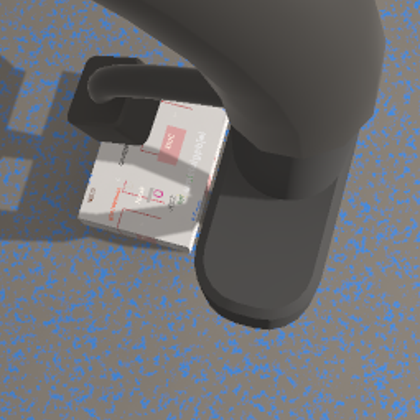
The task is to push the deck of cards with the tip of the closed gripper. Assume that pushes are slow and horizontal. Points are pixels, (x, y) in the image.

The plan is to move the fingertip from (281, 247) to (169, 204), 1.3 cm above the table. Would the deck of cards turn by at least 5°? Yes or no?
Yes

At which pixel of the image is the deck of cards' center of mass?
(157, 161)

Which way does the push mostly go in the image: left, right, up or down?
left
